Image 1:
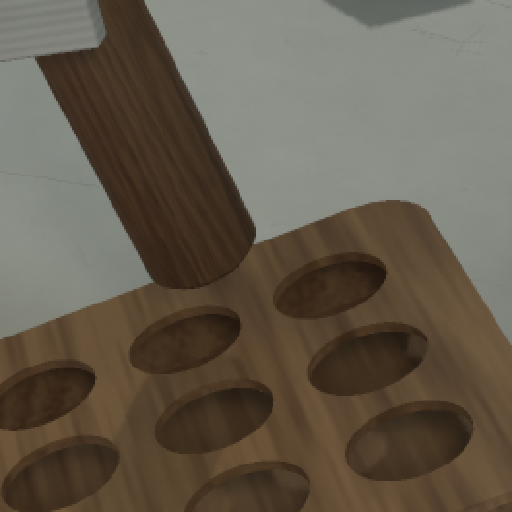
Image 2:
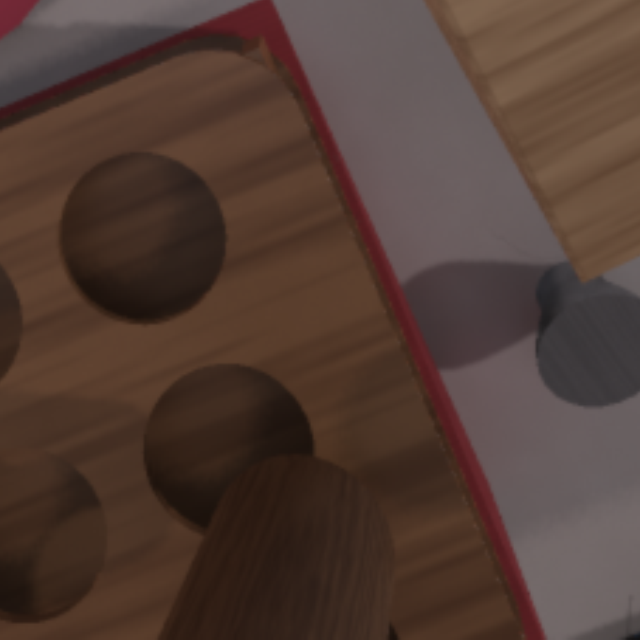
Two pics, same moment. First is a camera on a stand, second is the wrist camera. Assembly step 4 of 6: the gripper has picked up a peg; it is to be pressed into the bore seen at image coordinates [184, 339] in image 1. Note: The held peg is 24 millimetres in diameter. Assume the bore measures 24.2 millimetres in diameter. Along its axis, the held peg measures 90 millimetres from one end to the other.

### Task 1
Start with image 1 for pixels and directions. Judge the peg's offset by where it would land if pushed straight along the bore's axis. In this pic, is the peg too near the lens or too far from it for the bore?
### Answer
Too far

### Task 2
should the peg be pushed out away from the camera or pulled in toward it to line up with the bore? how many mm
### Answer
pulled in toward the camera, 7.1 mm

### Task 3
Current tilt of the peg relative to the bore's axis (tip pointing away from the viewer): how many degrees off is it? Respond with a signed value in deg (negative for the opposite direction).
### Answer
5

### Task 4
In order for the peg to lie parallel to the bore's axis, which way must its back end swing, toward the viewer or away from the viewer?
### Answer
away

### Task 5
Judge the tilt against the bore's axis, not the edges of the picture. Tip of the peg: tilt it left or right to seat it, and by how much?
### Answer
Left by 6°
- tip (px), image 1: (205, 256)
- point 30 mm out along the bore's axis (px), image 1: (139, 216)
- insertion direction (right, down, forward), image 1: [0.30, 0.85, 0.43]
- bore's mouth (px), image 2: (228, 451)
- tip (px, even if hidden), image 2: (303, 546)
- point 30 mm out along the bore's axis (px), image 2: (216, 560)
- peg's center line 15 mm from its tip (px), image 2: (288, 599)
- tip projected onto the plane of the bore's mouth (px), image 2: (302, 501)
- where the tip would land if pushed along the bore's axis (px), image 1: (223, 307)

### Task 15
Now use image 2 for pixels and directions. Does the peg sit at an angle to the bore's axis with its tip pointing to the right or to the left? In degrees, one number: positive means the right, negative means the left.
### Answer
7

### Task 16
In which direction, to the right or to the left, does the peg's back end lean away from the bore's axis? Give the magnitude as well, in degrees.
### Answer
7 degrees left
